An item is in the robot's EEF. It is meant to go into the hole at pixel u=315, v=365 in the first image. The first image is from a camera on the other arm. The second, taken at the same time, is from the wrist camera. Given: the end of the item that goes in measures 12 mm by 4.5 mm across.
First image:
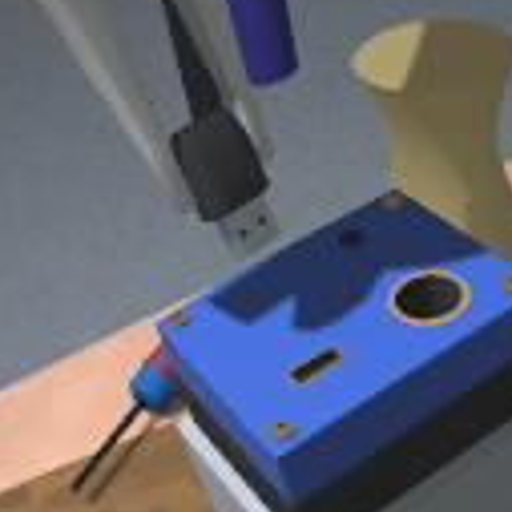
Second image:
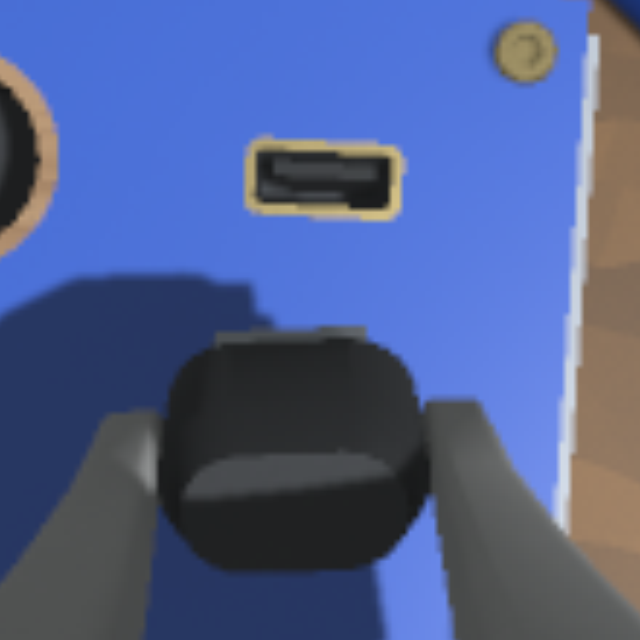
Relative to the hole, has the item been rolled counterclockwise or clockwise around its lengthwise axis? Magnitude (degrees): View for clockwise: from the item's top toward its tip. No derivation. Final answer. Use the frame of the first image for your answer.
Counterclockwise, 5.7°

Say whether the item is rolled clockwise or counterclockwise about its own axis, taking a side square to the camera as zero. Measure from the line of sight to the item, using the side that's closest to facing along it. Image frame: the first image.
Counterclockwise

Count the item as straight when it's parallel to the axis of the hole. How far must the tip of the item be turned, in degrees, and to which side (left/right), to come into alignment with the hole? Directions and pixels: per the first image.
11.1 degrees, left

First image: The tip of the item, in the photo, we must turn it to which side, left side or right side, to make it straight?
left

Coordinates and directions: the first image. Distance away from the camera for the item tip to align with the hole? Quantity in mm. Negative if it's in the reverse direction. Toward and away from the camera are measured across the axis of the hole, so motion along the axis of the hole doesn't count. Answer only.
-16

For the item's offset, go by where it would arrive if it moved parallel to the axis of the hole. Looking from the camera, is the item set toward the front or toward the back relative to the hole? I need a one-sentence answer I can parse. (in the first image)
It is set toward the back.

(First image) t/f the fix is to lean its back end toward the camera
true

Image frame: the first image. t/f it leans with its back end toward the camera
false
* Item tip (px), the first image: (258, 246)
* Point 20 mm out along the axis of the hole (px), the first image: (300, 304)
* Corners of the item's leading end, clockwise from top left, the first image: (234, 259), (273, 232), (282, 234), (242, 261)
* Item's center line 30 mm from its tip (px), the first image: (203, 135)
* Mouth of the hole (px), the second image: (323, 179)
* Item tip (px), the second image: (291, 354)
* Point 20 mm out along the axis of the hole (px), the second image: (316, 148)
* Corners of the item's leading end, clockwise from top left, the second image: (214, 330), (366, 324), (368, 378), (217, 384)
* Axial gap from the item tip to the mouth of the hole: 27 mm
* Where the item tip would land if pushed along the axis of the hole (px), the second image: (303, 367)
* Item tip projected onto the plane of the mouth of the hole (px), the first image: (281, 329)
